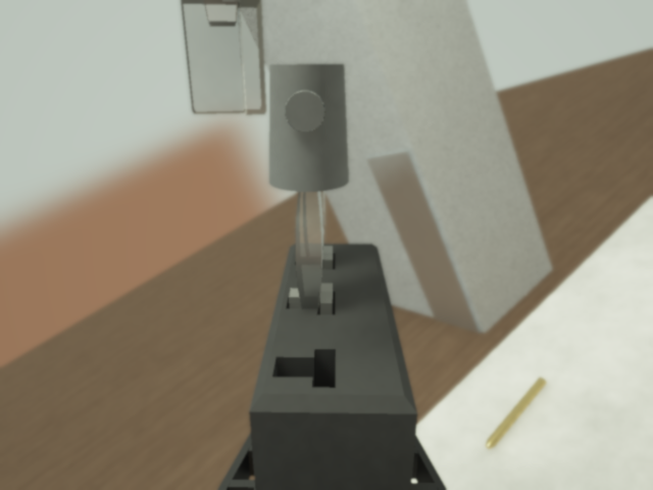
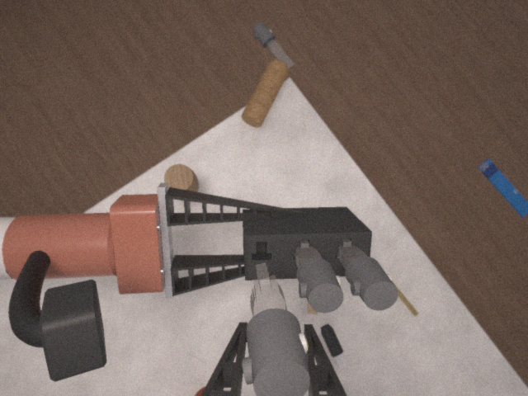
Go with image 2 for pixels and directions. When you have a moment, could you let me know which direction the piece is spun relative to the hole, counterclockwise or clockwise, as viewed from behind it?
Counterclockwise
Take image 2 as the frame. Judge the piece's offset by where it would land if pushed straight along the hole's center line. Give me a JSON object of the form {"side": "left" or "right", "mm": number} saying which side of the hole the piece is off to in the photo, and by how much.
{"side": "left", "mm": 1.2}
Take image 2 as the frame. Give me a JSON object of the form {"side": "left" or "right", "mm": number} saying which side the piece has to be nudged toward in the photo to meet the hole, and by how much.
{"side": "right", "mm": 1.2}
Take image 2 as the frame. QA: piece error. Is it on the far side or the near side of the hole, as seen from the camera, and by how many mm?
Near side, 11.8 mm
